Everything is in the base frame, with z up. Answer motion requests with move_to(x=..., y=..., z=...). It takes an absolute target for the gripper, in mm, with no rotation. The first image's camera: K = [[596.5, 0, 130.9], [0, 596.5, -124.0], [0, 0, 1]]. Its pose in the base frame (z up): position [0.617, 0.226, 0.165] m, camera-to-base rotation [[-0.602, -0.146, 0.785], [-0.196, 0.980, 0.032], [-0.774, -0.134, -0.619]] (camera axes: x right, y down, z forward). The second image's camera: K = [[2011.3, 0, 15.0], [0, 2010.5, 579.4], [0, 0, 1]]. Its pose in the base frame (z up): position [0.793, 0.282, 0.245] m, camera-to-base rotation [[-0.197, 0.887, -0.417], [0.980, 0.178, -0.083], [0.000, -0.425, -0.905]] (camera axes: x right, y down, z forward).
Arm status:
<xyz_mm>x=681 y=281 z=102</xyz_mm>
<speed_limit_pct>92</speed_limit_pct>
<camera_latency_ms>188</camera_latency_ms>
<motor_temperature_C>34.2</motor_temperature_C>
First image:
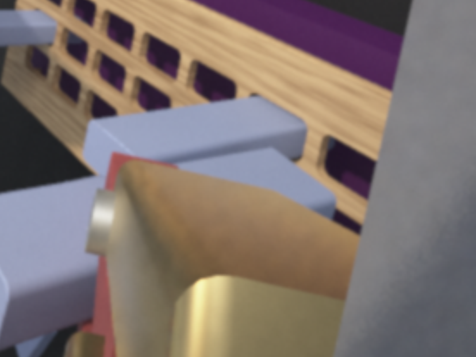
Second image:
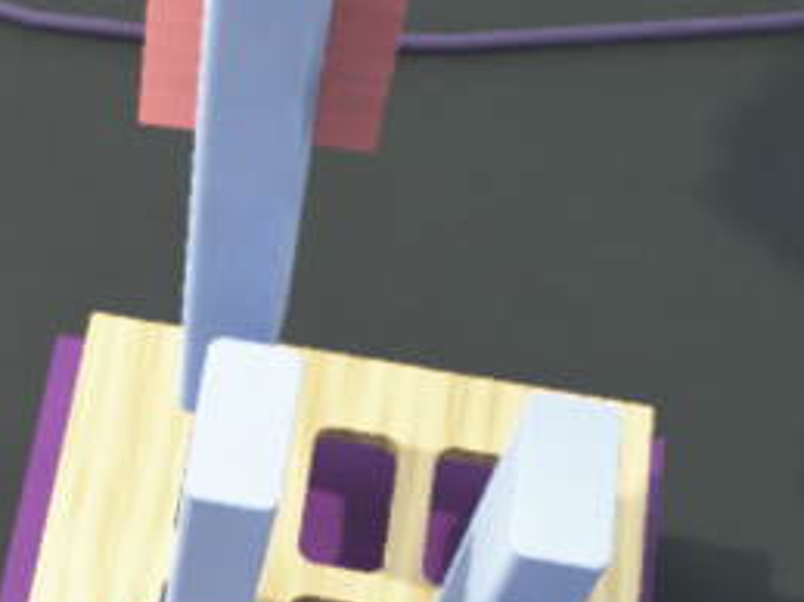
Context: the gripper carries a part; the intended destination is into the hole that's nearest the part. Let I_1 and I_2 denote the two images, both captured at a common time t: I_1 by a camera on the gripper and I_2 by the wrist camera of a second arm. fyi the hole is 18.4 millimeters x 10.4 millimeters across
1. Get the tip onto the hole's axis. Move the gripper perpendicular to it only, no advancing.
move_to(x=683, y=283, z=102)
